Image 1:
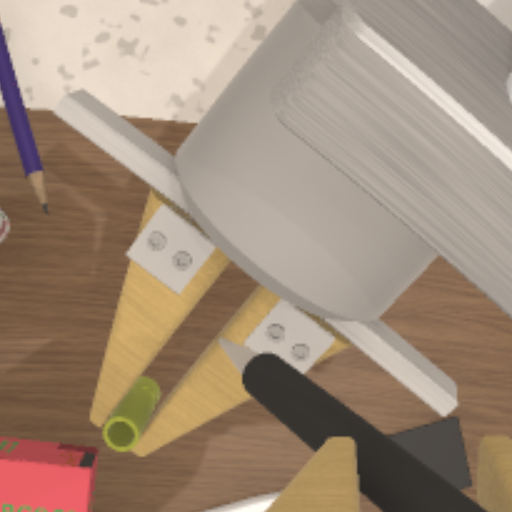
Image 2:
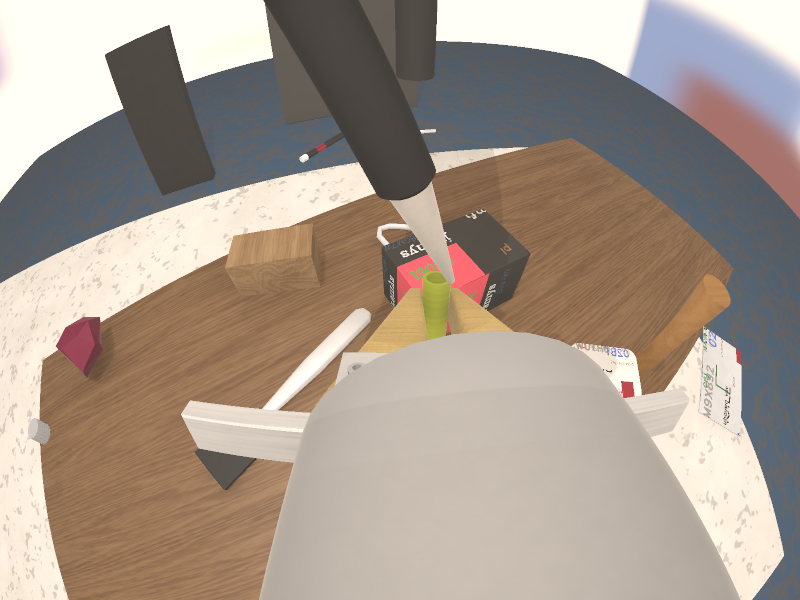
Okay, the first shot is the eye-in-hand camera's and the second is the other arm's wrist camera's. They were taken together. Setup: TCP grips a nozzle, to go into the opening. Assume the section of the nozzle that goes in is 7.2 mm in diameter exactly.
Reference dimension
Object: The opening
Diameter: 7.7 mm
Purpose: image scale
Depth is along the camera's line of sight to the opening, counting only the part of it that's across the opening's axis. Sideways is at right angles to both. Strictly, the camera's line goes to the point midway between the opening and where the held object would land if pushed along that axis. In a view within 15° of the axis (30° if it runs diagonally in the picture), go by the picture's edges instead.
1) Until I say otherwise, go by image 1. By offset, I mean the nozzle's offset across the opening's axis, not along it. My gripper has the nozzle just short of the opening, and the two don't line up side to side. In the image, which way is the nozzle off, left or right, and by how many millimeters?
Right, 11.8 mm
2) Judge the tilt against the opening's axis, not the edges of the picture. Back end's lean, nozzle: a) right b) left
a
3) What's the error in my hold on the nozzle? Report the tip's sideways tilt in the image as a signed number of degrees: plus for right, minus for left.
-25°
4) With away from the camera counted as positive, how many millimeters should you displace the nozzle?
46.0 mm
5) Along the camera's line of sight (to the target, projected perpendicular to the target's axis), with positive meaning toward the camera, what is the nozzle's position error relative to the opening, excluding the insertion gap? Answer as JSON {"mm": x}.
{"mm": 46.0}
